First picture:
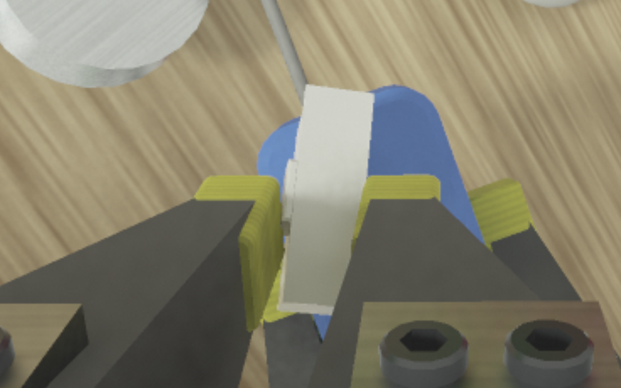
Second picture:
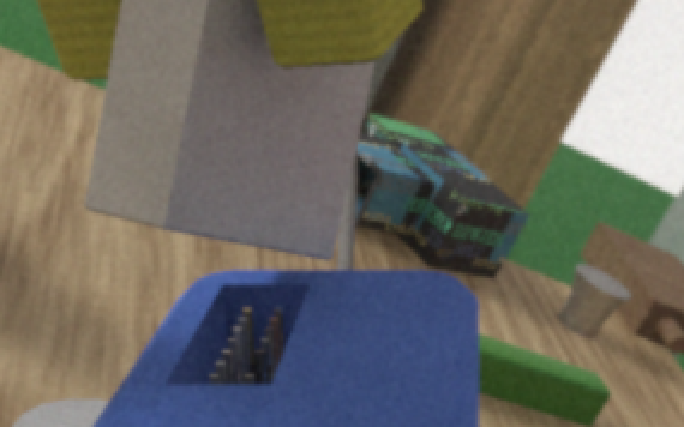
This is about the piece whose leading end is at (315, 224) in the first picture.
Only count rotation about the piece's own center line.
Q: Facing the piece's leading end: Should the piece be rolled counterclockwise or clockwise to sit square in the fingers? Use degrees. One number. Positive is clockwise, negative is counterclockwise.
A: +4
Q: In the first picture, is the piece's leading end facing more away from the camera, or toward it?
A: away
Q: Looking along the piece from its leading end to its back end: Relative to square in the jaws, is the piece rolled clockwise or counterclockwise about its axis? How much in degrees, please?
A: counterclockwise, 4°
